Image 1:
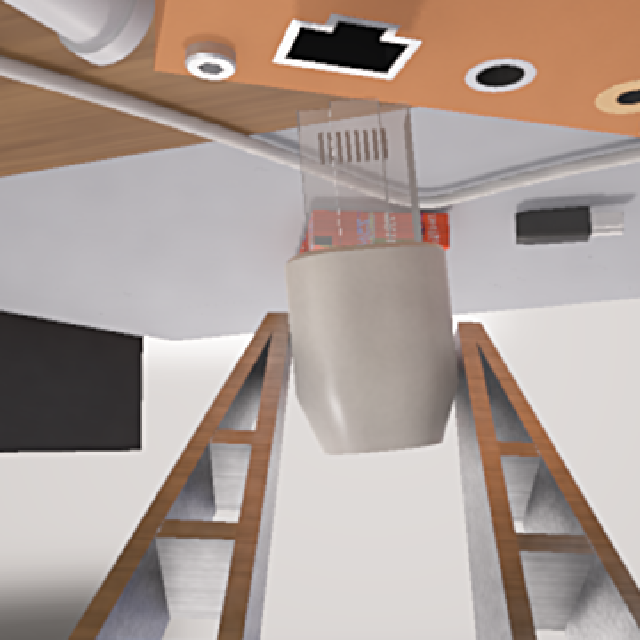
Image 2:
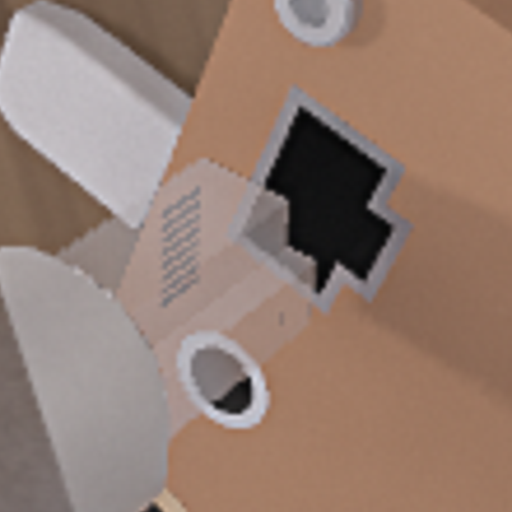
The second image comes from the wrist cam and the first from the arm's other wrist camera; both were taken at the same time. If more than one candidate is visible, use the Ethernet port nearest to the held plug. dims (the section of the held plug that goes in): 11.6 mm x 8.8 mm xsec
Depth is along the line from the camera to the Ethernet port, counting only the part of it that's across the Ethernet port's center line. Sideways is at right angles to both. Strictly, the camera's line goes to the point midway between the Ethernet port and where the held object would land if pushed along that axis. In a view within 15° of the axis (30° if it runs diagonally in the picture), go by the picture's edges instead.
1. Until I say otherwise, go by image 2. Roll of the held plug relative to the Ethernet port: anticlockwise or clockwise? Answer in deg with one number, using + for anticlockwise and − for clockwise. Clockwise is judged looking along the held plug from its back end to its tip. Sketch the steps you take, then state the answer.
Across its tip, its midline runs from (190, 224) to (300, 283)
Matched to the Ethernet port, that would run from (192, 209) to (296, 298)
So it's rolled about 17° anticlockwise
So: 17
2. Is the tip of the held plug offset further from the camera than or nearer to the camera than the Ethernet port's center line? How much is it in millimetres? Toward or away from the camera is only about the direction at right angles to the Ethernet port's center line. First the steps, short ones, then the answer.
Image 2: tip at (244, 253), Ethernet port at (311, 202)
Image 1: tip at (351, 116), Ethernet port at (346, 51)
Let g be the gap along the axis, d the offset away from image 2's camera, and s the offset downward in image 2
s ≈ -0.1 mm
In image 2 it looks 5.2 mm out along the axis: 0.67 g + 0.75 d = 5.2
In image 1 it looks 0.5 mm across the axis (right is positive): 0.79 d + 0.61 s = 0.5
Solving: g = 7.0 mm, d = 0.7 mm
So: Further, 0.7 mm
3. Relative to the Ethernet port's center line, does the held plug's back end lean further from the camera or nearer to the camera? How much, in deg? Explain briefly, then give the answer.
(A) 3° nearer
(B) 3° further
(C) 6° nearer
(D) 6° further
Tip at (244, 253)
10 mm back along its center line: (136, 332)
If it were straight, that would be at (148, 328)
The difference has a component of 12.2 px further from the camera
At about 11.16 px/mm, that's 12.2 / 11.16 = 1.1 mm
Its back end leans asin(1.1 / 10) = 6° that way, so its tip points nearer to the camera
So: D
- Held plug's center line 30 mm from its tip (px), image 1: (377, 397)
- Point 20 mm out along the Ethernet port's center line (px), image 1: (349, 232)
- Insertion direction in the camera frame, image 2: [0.68, -0.51, 0.53]
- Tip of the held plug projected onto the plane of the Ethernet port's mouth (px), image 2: (304, 206)
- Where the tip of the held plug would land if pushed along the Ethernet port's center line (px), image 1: (350, 53)
